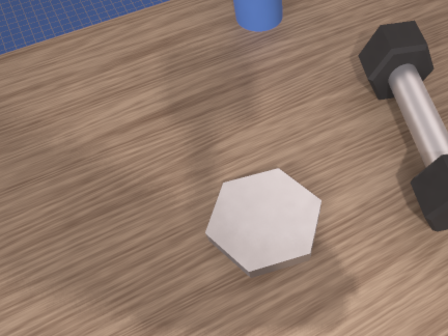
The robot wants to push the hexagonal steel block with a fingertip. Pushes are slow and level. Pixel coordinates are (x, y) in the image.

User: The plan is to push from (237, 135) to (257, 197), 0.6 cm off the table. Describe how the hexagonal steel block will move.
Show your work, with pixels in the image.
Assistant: In the image, it goes mostly down.
The center of mass is at (265, 220).
The push's line passes through the center of mass.
Pushing down, through the center of mass, slides it with almost no turn.
Answer: It slides along with almost no turn.
